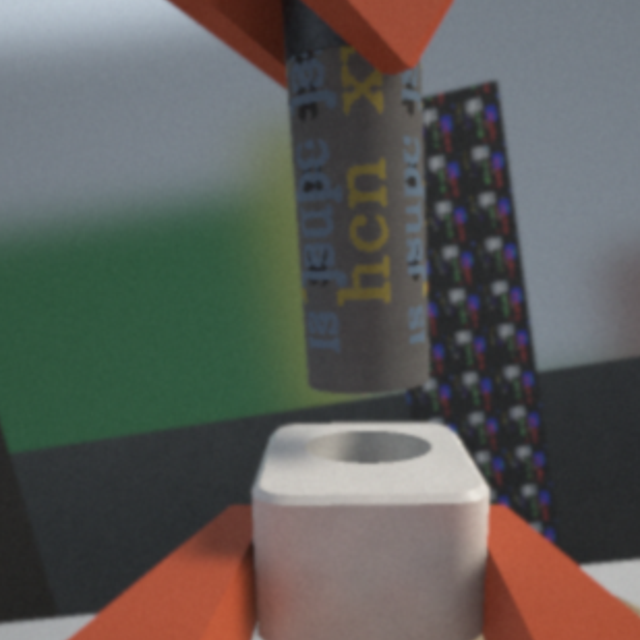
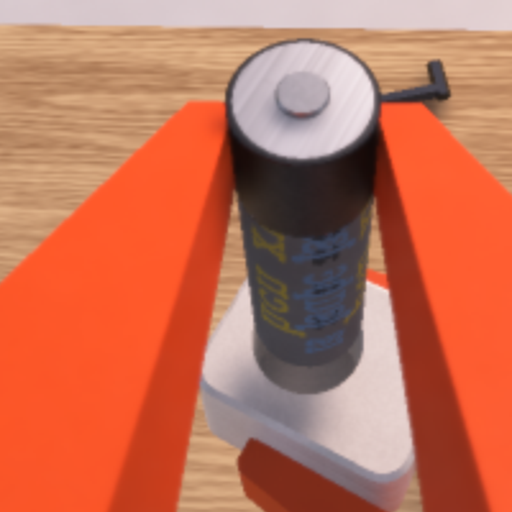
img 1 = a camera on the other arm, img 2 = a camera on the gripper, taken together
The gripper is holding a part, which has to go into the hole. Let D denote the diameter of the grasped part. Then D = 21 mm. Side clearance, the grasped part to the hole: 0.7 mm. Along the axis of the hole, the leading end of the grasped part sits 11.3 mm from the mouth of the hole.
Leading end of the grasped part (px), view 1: (368, 382)
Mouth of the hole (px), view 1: (368, 445)
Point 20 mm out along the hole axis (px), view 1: (368, 332)
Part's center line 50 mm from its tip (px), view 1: (353, 66)
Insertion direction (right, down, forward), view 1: [0.00, 0.97, 0.26]
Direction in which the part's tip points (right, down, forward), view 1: [0.05, 0.96, 0.27]
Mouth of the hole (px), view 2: (307, 338)
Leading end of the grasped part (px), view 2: (308, 312)
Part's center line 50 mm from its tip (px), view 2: (304, 175)
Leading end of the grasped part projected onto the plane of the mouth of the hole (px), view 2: (307, 338)
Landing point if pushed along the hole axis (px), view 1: (368, 445)

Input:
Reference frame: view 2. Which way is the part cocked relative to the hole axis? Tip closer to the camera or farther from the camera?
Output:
Farther

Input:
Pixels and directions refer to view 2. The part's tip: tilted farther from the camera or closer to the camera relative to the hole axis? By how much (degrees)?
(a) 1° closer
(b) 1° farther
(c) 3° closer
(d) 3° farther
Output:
d

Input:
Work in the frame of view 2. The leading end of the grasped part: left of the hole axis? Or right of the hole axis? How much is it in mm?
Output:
0 mm
